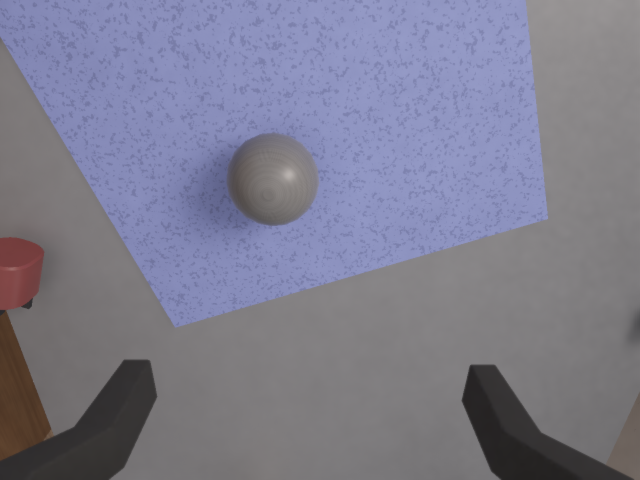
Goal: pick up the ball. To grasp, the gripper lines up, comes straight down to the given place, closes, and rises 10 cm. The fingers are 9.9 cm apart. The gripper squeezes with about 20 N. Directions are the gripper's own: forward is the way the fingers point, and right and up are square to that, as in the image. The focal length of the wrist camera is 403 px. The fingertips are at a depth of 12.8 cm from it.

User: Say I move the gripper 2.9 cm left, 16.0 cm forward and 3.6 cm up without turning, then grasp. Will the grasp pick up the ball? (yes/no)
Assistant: no
